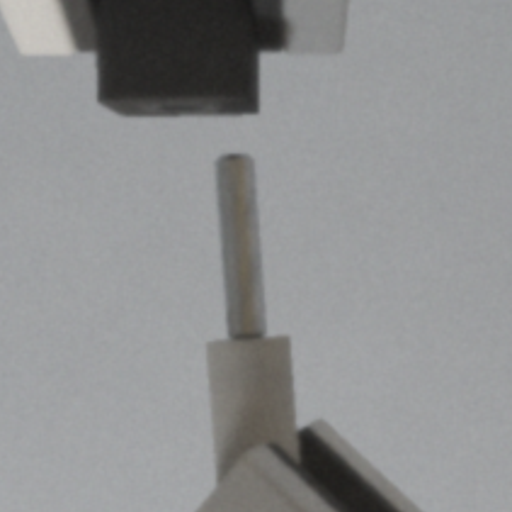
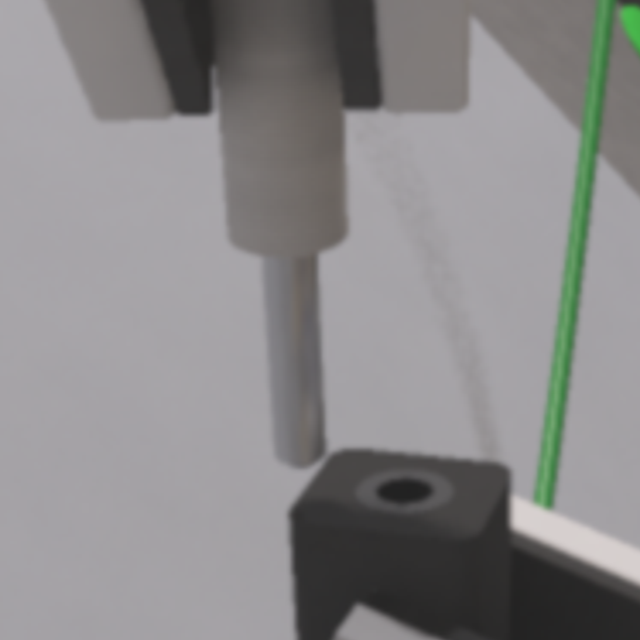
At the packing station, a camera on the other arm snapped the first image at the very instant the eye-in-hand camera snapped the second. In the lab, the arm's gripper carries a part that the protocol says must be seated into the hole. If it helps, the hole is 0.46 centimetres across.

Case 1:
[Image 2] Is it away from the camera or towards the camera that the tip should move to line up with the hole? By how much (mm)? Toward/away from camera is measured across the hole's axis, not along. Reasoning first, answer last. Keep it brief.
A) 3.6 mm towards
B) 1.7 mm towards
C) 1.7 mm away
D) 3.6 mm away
Image 2: tip at (300,459), hole at (404,491)
Image 1: tip at (233,155), hole at (181,107)
Let g be the gap along the axis, d the offset away from image 2's camera, and s the offset to the right in image 2
s ≈ -7.9 mm
In image 2 it looks 2.6 mm out along the axis: 0.9 g + 0.44 d + 0.01 s = 2.6
In image 1 it looks 5.0 mm across the axis (right is positive): -0.9 d - 0.44 s = 5.0
Solving: g = 3.8 mm, d = -1.7 mm
So: C
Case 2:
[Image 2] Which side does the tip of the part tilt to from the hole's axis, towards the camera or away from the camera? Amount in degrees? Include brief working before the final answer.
If it were straight, the part would be seen about 65° from end-on
It's seen about 61° from end-on
Its tail end leans 65 - 61 = 4° towards the camera, so its tip points away from the camera
So: 4° away
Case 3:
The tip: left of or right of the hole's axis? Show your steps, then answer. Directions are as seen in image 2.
Tip at (300,459), hole at (404,491)
Gap along the axis ≈ 3.9 mm
Pushed straight in, it lands at (302,505)
Its miss has a component of 102.3 px left
Scale that way ≈ 12.98 px/mm
Offset = 102.3 / 12.98 = 7.9 mm
So: Left
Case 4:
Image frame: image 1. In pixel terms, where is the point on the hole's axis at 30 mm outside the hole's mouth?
(186,430)
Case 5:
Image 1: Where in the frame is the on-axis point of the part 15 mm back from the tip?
(245,308)
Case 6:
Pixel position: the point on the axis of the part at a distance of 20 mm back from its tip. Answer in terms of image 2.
(286,205)
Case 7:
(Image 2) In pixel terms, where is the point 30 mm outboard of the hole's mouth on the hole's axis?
(396,98)
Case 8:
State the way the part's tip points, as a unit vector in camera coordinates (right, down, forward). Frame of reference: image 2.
[0.03, 0.81, 0.58]
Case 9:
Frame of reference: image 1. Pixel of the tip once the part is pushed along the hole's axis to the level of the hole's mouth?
(233,114)
